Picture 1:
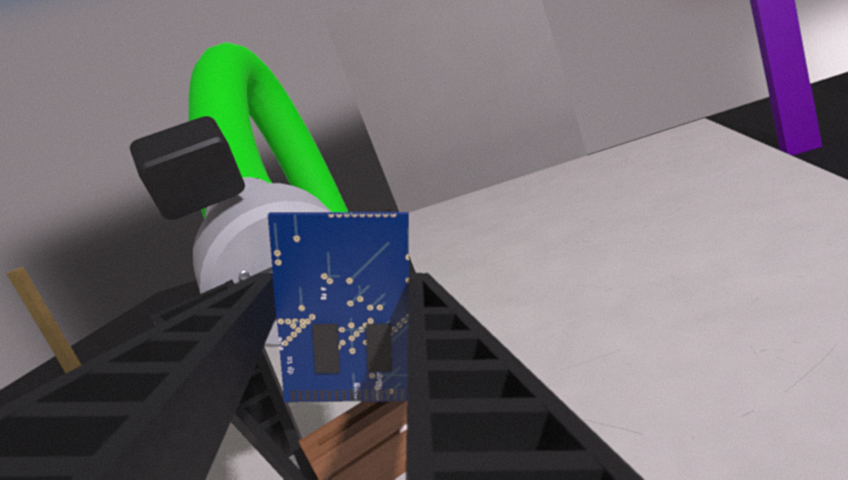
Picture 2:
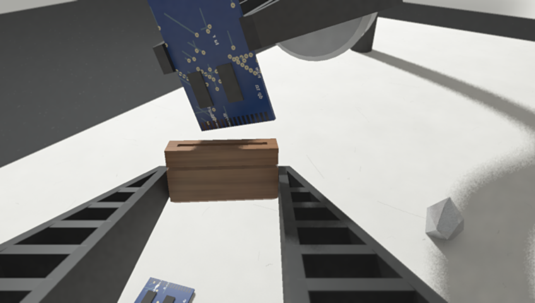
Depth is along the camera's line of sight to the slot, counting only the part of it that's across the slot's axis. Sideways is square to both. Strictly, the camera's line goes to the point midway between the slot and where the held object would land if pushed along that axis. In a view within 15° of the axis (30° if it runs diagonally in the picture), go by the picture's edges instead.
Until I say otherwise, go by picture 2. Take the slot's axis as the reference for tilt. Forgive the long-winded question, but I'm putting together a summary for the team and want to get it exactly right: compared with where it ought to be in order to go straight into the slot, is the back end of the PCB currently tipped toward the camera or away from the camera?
Away

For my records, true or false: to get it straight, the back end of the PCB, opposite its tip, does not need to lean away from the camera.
True

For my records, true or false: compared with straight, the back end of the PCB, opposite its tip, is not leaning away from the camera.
False

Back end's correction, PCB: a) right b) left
a

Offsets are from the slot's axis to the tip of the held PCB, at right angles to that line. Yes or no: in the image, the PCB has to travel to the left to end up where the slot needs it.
Yes
